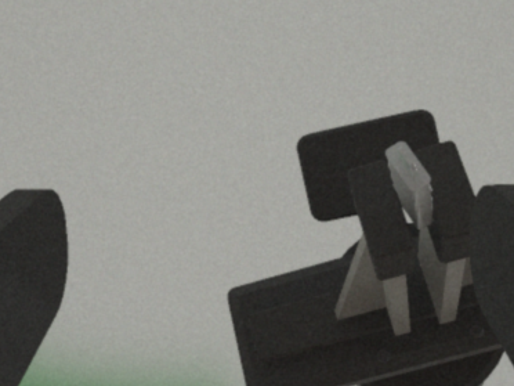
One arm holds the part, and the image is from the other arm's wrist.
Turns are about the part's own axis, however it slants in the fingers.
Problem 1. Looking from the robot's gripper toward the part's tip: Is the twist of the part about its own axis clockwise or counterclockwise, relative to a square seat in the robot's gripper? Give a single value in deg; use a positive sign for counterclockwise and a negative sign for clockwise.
-16
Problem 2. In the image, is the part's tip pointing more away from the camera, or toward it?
toward
